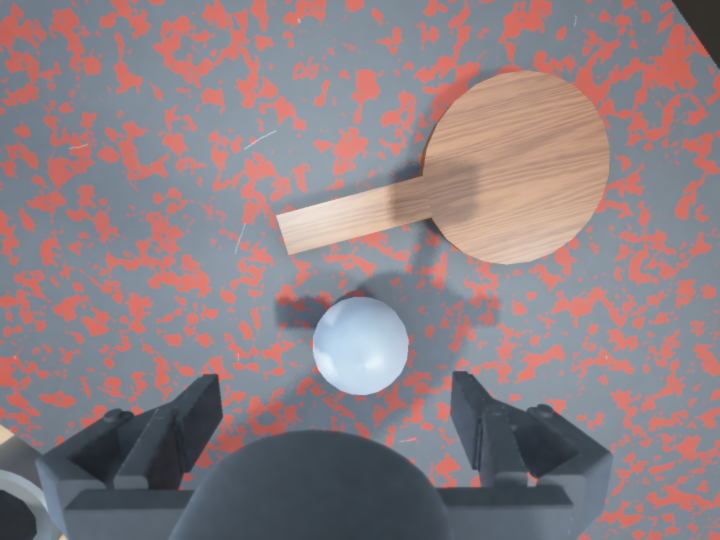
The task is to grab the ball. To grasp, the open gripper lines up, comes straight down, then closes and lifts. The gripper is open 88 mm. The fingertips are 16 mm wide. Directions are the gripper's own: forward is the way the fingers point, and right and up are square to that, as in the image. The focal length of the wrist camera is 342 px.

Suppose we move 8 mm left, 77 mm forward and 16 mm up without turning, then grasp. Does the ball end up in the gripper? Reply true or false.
false
